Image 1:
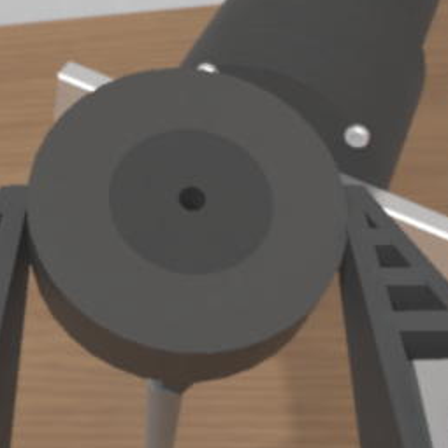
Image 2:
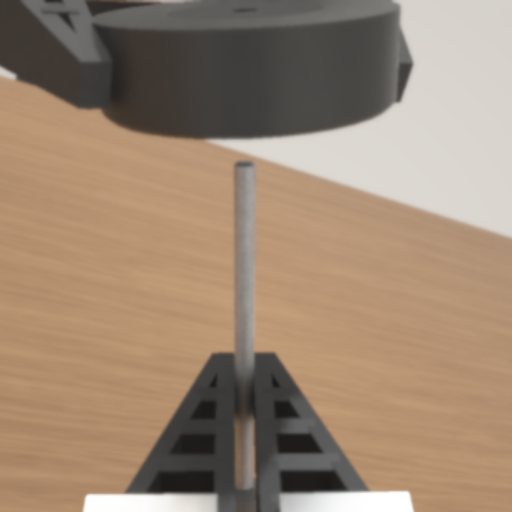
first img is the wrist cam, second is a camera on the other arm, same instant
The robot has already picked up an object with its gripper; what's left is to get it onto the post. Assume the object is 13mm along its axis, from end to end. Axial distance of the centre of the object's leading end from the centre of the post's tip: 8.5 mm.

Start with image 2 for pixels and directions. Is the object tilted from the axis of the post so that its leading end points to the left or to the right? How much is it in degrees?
right, 3°
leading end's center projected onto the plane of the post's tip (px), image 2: (248, 163)
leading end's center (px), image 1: (180, 240)
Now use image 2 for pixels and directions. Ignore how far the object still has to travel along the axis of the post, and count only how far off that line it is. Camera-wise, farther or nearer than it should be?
Nearer
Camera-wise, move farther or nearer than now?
Farther
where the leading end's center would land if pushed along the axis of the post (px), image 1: (178, 262)
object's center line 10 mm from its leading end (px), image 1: (189, 208)
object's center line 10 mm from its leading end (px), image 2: (245, 30)
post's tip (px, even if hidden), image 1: (177, 272)
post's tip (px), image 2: (244, 161)
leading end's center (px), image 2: (248, 104)
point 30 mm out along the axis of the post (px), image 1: (186, 184)
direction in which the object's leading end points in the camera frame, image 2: [0.04, 0.88, 0.48]
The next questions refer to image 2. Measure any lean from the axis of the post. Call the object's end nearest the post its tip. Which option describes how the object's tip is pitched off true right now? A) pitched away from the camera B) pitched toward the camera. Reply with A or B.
A
